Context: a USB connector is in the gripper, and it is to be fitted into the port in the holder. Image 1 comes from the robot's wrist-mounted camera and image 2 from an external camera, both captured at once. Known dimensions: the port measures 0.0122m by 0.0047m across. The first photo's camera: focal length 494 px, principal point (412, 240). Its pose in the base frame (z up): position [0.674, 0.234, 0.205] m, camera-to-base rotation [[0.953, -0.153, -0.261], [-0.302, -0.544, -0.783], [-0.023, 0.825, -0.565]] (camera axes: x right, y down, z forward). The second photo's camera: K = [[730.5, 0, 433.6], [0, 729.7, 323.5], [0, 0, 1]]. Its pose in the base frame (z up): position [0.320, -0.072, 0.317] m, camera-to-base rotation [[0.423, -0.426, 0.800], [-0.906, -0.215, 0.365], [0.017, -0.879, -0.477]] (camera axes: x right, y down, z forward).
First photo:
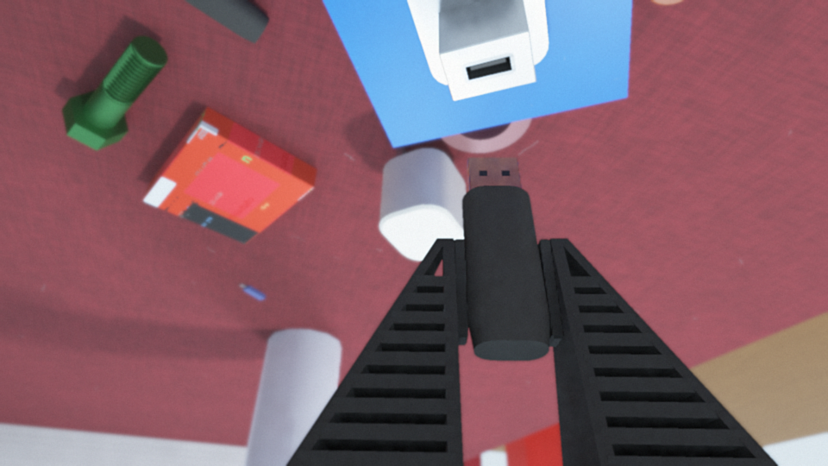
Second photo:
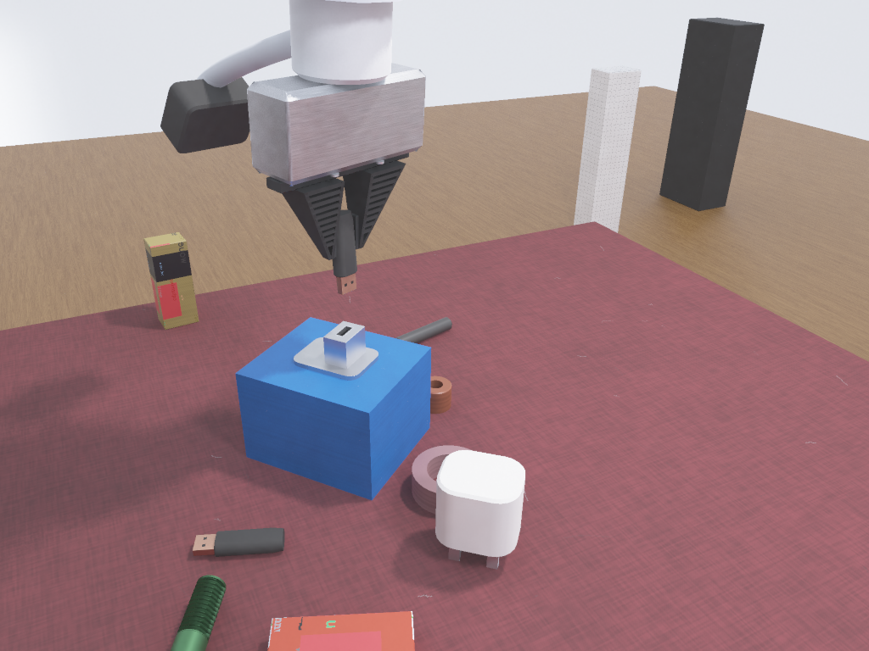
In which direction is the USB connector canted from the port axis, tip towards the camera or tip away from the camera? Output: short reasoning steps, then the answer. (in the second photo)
Tip at (347, 291)
30 mm back along its center line: (343, 245)
If it were straight, that would be at (345, 245)
The difference has a component of 0.8 px away from the camera
At about 0.64 px/mm, that's 0.8 / 0.64 = 1.2 mm
Its back end leans asin(1.2 / 30) = 2° that way, so its tip points towards the camera
Final answer: Towards

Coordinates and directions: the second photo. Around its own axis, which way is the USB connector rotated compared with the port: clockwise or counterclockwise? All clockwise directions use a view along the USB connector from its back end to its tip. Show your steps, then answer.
Across its tip, its midline runs from (340, 294) to (354, 288)
Matched to the port, that would run from (342, 295) to (352, 287)
So it's rolled about 16° clockwise
Final answer: Clockwise

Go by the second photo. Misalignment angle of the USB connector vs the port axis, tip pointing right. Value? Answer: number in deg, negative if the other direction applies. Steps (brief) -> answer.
Tip at (347, 291)
30 mm back along its center line: (343, 245)
If it were straight, that would be at (345, 245)
The difference has a component of 2.1 px left
At about 1.7 px/mm, that's 2.1 / 1.7 = 1.2 mm
Its back end leans asin(1.2 / 30) = 2° that way, so its tip points right
Final answer: 2

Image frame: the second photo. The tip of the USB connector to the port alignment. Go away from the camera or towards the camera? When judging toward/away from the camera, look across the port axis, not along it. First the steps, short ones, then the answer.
The second photo: tip at (347, 291), port at (344, 331)
The first photo: tip at (491, 163), port at (488, 68)
Let g be the gap along the axis, d the offset away from the second photo's camera, and s the offset to the right in the second photo
s ≈ 3.0 mm
In the second photo it looks 24.3 mm out along the axis: 0.88 g + 0.48 d = 24.3
In the first photo it looks 22.1 mm out along the axis: 0.6 g - 0.49 d + 0.63 s = 22.1
Solving: g = 30.0 mm, d = -4.5 mm
Final answer: Away

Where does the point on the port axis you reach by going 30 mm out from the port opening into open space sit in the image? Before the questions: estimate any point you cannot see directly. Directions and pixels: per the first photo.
(496, 147)

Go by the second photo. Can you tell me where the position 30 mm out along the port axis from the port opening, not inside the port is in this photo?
(342, 288)

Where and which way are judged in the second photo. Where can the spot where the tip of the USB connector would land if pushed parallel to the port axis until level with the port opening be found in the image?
(349, 334)

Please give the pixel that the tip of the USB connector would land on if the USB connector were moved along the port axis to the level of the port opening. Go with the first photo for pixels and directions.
(484, 84)
